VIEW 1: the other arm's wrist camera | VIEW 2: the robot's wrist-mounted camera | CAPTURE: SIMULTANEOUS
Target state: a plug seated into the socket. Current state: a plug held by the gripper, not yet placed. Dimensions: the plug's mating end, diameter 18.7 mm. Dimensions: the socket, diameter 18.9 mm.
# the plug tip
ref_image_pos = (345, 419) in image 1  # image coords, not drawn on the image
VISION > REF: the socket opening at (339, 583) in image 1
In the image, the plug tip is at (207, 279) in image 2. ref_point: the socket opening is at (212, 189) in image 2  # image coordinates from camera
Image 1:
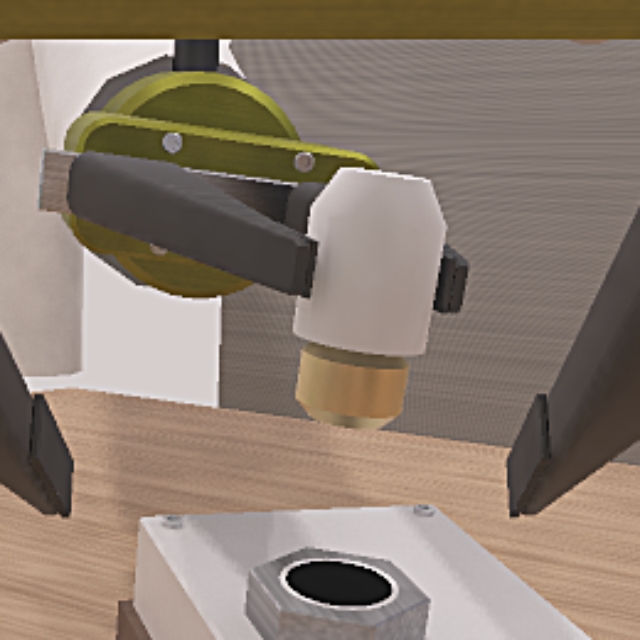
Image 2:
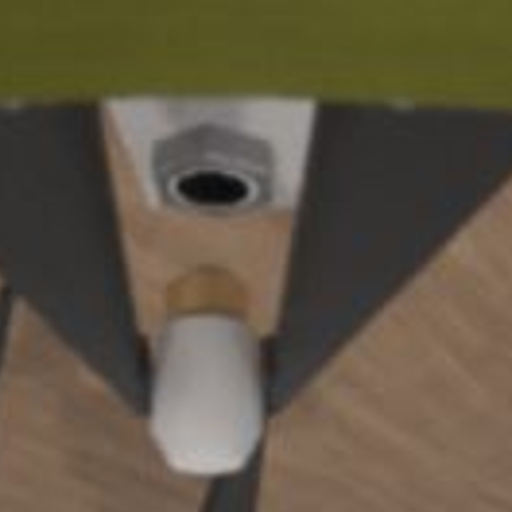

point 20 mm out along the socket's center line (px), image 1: (352, 476)
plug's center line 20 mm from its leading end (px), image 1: (364, 306)
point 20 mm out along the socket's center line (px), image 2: (208, 264)
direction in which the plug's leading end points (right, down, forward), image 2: [0.00, -0.94, 0.34]
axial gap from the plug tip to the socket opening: 27.4 mm
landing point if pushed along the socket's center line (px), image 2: (214, 172)
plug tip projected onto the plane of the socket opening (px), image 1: (327, 562)
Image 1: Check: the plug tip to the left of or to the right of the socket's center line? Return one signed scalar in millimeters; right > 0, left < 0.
-2.4
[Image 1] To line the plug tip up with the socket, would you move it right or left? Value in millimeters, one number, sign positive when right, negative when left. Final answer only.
2.4
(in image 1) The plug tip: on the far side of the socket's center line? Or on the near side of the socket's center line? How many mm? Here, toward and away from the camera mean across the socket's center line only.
8.2 mm to the far side
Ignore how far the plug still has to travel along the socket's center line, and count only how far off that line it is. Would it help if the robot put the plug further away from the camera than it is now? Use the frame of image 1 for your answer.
No
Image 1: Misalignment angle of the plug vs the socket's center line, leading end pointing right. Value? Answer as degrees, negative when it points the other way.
-2.1
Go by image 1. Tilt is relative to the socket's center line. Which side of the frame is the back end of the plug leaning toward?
Right
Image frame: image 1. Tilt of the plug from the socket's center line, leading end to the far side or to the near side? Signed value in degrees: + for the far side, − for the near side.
-4.7
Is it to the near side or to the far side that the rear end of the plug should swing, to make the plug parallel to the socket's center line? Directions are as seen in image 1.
near side
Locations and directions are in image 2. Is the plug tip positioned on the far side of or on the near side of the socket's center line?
near side
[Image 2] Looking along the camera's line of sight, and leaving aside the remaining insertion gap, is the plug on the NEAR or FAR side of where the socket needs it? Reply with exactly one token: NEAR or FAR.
NEAR
